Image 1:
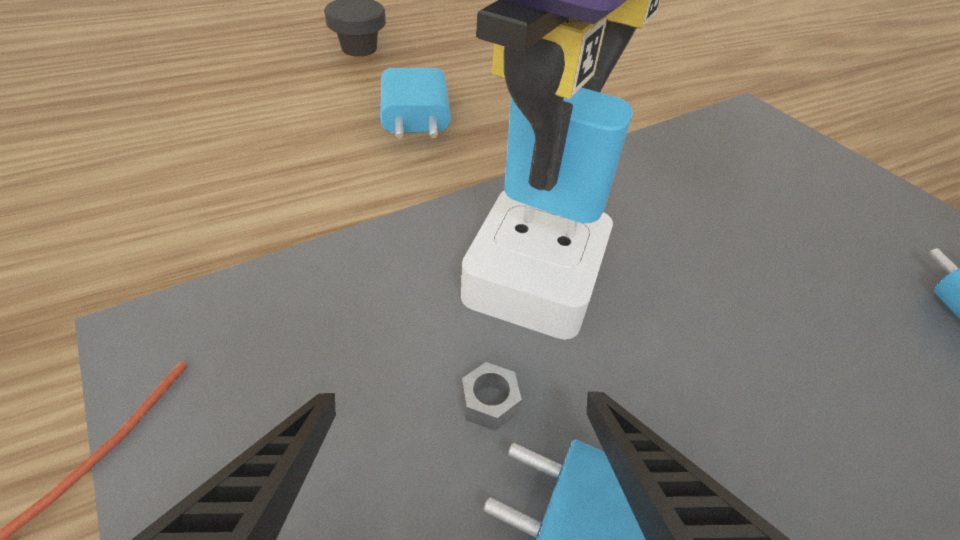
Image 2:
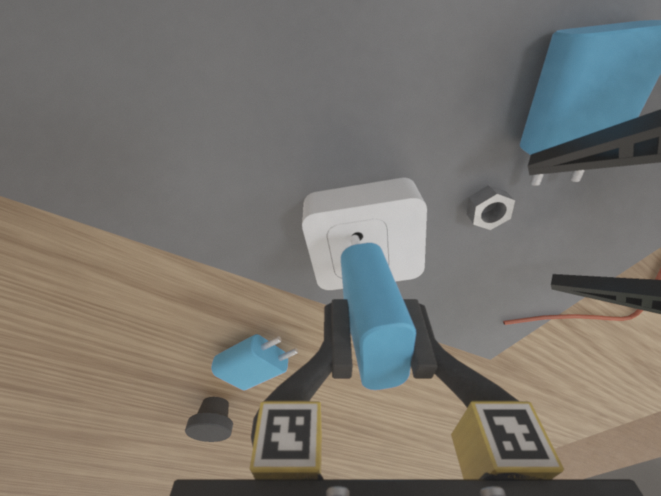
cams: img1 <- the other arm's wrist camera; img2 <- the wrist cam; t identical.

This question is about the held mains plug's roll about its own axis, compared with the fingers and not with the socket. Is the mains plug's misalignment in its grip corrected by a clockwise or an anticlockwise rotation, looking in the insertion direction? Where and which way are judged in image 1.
Clockwise
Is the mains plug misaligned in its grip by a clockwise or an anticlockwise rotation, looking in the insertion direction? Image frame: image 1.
Anticlockwise
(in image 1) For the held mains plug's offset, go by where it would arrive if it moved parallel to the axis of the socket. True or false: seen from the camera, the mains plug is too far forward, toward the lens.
False
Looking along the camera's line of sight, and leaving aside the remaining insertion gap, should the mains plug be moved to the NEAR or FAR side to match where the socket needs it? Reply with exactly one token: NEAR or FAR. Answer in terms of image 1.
NEAR
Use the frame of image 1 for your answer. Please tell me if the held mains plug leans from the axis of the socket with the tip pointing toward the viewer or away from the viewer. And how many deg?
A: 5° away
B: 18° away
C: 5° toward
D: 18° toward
A
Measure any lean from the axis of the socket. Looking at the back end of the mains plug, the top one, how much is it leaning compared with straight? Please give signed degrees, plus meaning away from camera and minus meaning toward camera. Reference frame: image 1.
-5°
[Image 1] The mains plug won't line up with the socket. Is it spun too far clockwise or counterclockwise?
It's spun 4° too far clockwise.
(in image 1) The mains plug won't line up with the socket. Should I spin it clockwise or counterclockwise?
Spin it 4° counterclockwise.
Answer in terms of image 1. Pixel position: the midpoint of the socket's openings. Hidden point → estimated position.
(542, 234)
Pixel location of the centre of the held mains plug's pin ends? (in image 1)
(548, 227)
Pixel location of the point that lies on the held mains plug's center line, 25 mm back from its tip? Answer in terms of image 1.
(556, 183)
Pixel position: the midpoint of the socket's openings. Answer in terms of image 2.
(359, 251)
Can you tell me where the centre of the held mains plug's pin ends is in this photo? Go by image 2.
(354, 253)
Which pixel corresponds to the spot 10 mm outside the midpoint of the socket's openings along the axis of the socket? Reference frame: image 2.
(361, 264)
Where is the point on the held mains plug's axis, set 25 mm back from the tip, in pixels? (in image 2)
(365, 287)
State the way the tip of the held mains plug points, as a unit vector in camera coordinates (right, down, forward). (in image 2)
[-0.12, -0.62, 0.78]
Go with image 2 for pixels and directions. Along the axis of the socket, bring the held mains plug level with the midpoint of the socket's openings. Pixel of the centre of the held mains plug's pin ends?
(354, 249)
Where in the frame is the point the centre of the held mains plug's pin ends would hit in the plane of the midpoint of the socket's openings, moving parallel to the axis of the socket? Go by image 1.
(547, 232)
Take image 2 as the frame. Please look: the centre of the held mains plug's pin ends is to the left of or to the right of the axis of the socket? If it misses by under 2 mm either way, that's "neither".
Left
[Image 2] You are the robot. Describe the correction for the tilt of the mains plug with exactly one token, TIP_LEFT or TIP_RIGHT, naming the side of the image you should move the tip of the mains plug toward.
TIP_RIGHT
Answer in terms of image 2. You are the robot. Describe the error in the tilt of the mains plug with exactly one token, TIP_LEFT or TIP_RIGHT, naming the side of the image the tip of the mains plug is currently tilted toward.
TIP_LEFT
